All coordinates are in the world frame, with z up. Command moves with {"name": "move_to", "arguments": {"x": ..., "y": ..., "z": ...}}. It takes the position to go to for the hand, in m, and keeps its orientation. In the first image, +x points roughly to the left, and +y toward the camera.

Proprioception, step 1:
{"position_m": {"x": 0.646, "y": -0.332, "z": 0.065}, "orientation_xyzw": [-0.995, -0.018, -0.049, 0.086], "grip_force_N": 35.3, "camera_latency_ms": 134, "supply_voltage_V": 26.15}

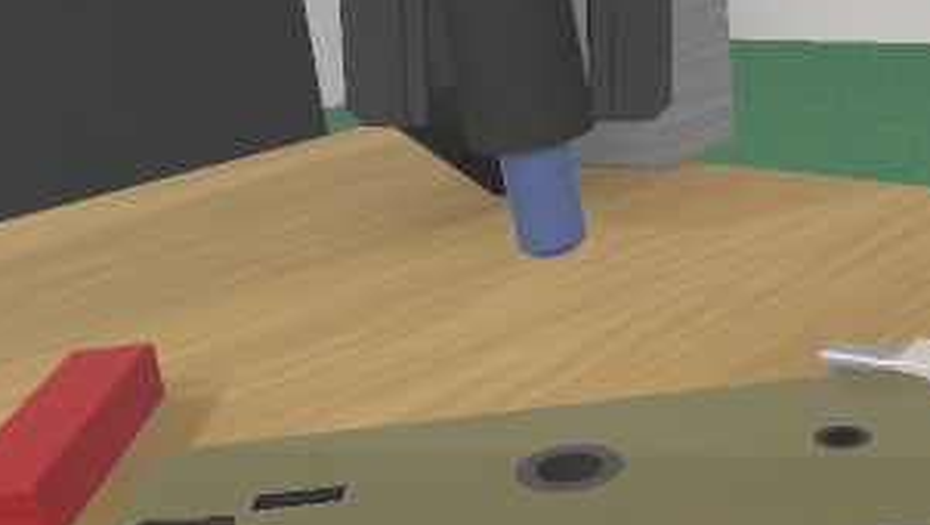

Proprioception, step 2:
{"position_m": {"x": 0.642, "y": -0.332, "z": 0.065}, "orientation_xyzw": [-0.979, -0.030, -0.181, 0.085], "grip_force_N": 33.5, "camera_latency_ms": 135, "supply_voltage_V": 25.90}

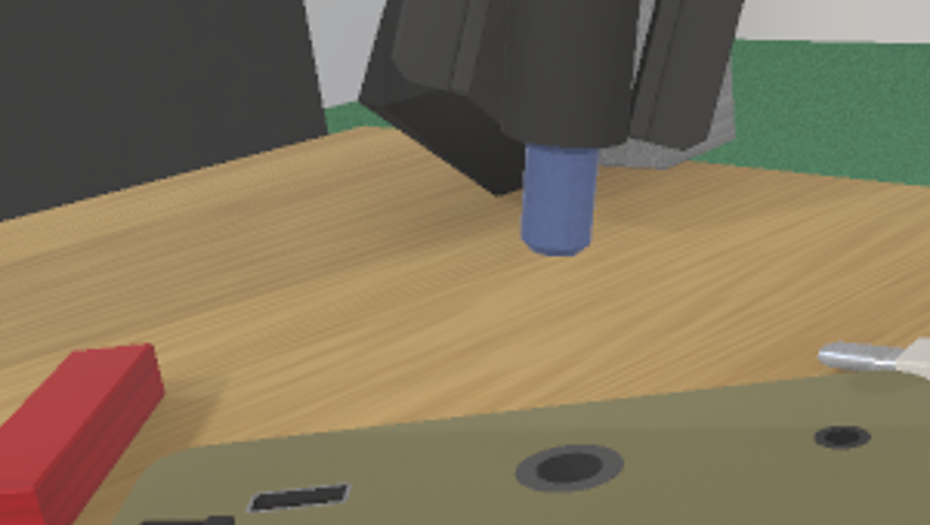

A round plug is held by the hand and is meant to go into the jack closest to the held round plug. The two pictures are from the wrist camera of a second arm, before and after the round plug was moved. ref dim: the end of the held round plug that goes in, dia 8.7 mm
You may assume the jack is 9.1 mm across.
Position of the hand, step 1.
{"x": 0.646, "y": -0.332, "z": 0.065}

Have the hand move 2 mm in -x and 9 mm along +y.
{"name": "move_to", "arguments": {"x": 0.640, "y": -0.323, "z": 0.065}}

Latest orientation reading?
[-0.979, -0.030, -0.181, 0.085]
